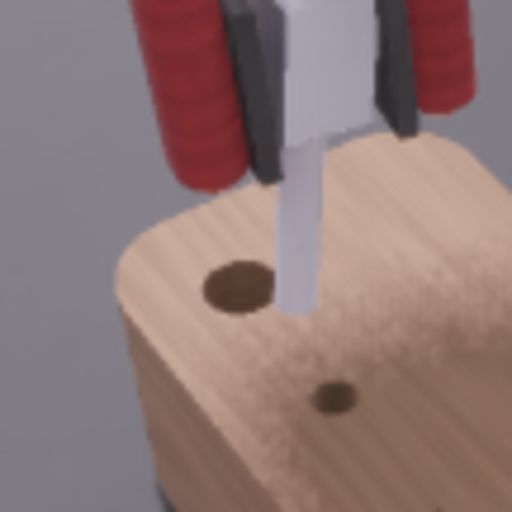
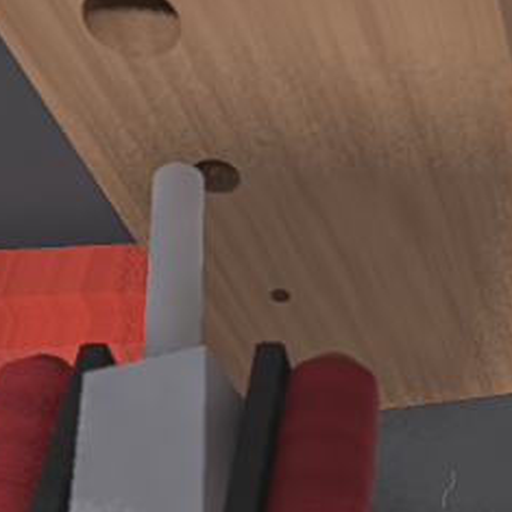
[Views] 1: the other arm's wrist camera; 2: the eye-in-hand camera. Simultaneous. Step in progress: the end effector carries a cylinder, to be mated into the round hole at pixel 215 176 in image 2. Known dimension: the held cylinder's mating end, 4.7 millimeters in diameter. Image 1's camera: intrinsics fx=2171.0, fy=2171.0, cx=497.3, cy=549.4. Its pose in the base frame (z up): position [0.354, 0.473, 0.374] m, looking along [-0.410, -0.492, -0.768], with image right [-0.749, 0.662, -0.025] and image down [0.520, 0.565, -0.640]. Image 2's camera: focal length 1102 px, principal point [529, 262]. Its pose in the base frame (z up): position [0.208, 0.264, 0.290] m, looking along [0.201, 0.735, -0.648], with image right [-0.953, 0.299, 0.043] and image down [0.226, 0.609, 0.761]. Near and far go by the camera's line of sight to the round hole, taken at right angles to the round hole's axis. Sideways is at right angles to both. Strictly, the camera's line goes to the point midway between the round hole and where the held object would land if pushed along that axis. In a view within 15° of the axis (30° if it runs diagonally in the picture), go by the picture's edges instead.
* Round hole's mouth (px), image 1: [334, 398]
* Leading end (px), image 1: [295, 301]
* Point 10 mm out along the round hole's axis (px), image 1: [326, 331]
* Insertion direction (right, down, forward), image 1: [0.02, 0.64, 0.77]
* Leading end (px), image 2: [178, 180]
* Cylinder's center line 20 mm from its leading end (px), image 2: [172, 341]
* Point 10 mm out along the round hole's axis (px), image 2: [202, 245]
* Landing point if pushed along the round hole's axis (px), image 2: [191, 124]
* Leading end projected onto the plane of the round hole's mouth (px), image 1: [302, 354]
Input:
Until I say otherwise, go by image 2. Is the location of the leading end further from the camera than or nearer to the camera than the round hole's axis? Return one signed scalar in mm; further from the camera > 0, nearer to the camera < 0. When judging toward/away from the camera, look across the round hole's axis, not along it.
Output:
-7
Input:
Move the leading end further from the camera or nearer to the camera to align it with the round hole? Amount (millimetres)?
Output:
7 mm further
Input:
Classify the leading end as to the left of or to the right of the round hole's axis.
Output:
Left
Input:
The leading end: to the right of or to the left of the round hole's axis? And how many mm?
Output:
3 mm left
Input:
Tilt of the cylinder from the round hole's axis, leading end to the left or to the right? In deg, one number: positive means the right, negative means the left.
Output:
-7
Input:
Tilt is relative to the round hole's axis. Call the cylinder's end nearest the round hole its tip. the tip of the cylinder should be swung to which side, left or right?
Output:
right
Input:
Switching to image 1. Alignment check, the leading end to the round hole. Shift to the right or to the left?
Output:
Right
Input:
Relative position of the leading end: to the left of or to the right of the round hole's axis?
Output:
Left
